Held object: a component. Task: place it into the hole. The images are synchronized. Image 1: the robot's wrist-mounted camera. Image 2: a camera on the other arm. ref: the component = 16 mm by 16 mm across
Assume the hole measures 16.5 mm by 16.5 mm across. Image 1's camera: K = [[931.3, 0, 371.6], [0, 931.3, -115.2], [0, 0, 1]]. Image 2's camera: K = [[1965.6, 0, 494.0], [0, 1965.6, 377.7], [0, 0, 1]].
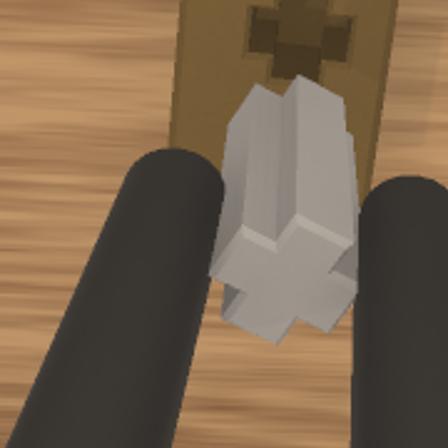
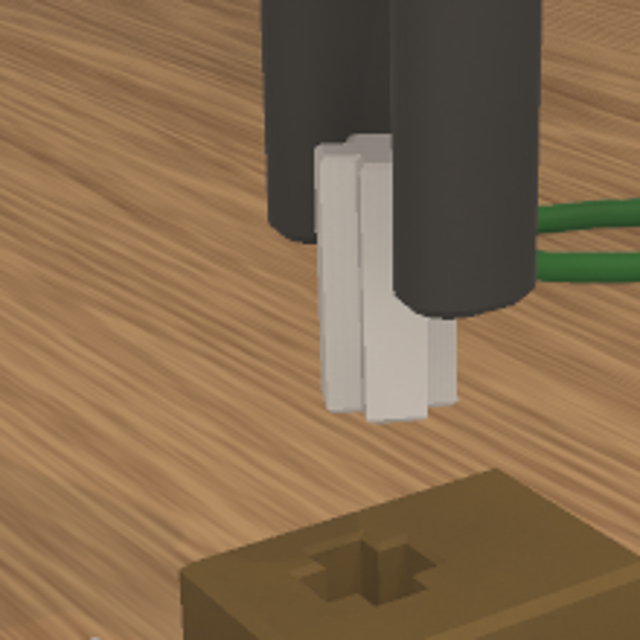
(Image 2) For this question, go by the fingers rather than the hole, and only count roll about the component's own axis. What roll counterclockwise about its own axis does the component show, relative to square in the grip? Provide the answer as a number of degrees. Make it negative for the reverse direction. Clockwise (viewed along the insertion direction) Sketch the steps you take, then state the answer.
Across its tip, its midline runs from x=330, y=404 to x=446, y=397
Square in the fingers, that would run from x=338, y=413 to x=437, y=388
So it's rolled about 26° clockwise
Answer: -26
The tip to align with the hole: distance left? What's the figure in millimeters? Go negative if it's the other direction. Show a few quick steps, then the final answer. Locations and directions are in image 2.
Tip at x=389, y=401, hole at x=368, y=566
Gap along the axis ≈ 22.1 mm
Pushed straight in, it lands at x=391, y=557
Its miss has a component of 22.6 px right
Scale that way ≈ 7.82 px/mm
Offset = 22.6 / 7.82 = 2.9 mm
Answer: +2.9
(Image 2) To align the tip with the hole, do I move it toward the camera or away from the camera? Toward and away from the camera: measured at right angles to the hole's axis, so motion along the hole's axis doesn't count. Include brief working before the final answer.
Image 2: tip at x=389, y=401, hole at x=368, y=566
Image 1: tip at x=291, y=126, hole at x=299, y=37
Let g be the gap along the axis, d the offset away from image 2's camera, and s the offset to the right in image 2
s ≈ 2.9 mm
In image 2 it looks 20.4 mm out along the axis: 0.87 g + 0.48 d = 20.4
In image 1 it looks 0.4 mm across the axis (right is positive): 0.85 d - 0.53 s = 0.4
Solving: g = 22.2 mm, d = 2.3 mm
Answer: toward
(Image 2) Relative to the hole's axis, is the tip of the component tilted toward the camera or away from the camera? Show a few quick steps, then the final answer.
If it were straight, the component would be seen about 66° from end-on
It's seen about 69° from end-on
Its rear end leans 69 - 66 = 3° away from the camera, so its tip points toward the camera
Answer: toward
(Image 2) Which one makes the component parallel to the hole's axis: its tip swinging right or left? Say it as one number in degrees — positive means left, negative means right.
0
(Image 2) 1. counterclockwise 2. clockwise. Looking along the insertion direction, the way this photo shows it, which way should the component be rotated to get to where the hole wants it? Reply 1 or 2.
1
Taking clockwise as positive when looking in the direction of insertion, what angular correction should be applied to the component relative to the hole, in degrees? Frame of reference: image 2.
-26°
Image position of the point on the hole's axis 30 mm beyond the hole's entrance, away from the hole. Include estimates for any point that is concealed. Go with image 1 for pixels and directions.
x=287, y=132
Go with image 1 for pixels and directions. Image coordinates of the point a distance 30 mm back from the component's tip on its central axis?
x=287, y=271
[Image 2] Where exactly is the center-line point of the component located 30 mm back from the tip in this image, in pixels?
x=384, y=165
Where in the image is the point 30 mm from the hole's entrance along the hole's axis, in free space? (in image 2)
x=364, y=349
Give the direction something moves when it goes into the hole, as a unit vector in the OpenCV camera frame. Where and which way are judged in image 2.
[-0.01, 0.92, 0.40]
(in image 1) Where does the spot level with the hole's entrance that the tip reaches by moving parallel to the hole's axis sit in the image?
x=299, y=57
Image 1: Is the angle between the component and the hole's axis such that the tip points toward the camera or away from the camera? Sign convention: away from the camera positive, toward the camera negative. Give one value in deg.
-1
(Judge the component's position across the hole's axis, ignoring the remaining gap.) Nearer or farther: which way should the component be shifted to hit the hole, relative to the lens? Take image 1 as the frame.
Nearer
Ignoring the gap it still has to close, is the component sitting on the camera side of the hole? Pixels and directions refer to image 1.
No
